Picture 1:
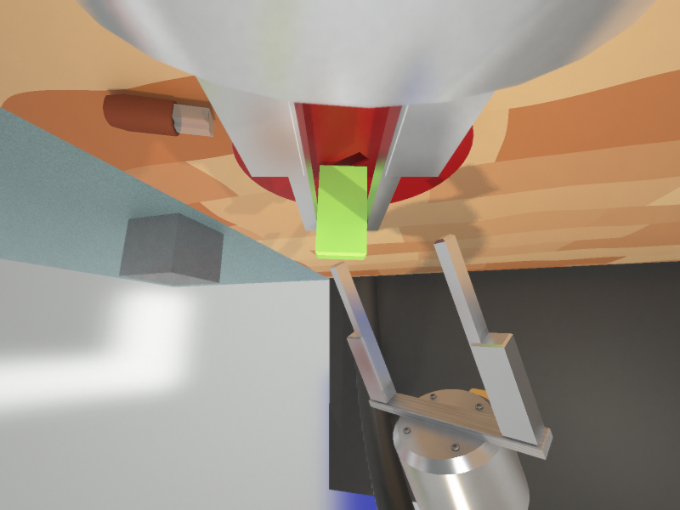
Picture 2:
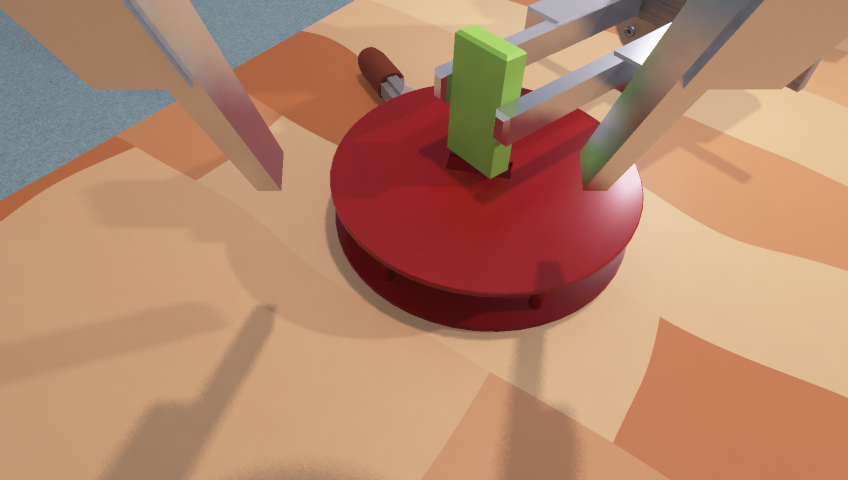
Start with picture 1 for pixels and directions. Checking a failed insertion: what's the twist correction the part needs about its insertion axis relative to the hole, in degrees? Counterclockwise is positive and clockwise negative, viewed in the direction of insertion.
38°

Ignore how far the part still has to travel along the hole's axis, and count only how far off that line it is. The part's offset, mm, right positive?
-0.9 mm

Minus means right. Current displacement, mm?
0.9 mm

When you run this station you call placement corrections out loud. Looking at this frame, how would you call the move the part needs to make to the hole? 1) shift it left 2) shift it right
2

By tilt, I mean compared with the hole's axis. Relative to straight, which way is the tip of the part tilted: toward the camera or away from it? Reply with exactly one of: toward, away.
away

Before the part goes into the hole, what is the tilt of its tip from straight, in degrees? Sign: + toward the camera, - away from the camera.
-2°

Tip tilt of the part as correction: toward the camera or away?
As correction, the tip should be tilted 2° toward the camera.

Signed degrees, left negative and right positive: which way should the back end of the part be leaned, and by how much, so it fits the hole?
+2°

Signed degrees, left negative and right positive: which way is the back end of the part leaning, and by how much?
-2°
